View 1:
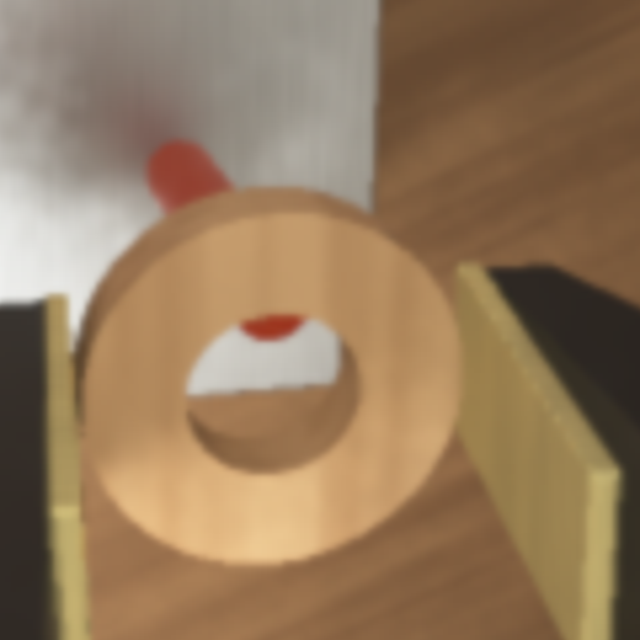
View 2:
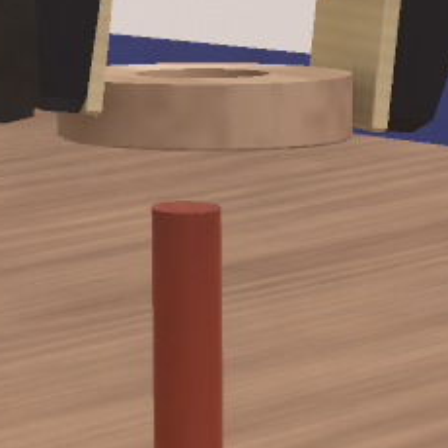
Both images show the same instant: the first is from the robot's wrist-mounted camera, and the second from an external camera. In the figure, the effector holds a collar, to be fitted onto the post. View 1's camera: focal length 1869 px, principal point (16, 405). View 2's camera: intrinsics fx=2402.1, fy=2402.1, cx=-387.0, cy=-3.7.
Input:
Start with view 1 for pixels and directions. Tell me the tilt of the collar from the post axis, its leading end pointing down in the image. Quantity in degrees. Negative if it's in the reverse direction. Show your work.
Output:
Leading end at (255, 361)
10 mm back along its center line: (281, 412)
If it were straight, that would be at (284, 405)
The difference has a component of 6.1 px down in the image
At about 11.5 px/mm, that's 6.1 / 11.5 = 0.5 mm
Its tail end leans asin(0.5 / 10) = 3° that way, so its leading end points up in the image
=> -3

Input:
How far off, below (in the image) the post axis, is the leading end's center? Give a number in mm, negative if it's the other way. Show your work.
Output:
Leading end at (255, 361), post at (272, 302)
Gap along the axis ≈ 7.3 mm
Pushed straight on, it lands at (237, 331)
Its miss has a component of 28.5 px down in the image
Scale that way ≈ 10.64 px/mm
Offset = 28.5 / 10.64 = 2.7 mm
=> +2.7

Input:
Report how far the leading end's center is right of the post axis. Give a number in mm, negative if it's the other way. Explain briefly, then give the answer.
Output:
Leading end at (255, 361), post at (272, 302)
Gap along the axis ≈ 7.3 mm
Pushed straight on, it lands at (237, 331)
Its miss has a component of 34.1 px left
Scale that way ≈ 11.07 px/mm
Offset = 34.1 / 11.07 = 3.1 mm
=> -3.1

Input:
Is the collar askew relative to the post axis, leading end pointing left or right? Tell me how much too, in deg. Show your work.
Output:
Leading end at (255, 361)
10 mm back along its center line: (281, 412)
If it were straight, that would be at (284, 405)
The difference has a component of 2.6 px left
At about 12.19 px/mm, that's 2.6 / 12.19 = 0.2 mm
Its tail end leans asin(0.2 / 10) = 1° that way, so its leading end points right
=> 1° right
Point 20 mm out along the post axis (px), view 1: (333, 386)
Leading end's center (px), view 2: (202, 136)
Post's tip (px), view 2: (186, 207)
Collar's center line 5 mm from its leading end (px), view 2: (202, 91)
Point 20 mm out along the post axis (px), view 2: (184, 25)
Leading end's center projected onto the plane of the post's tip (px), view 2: (203, 201)
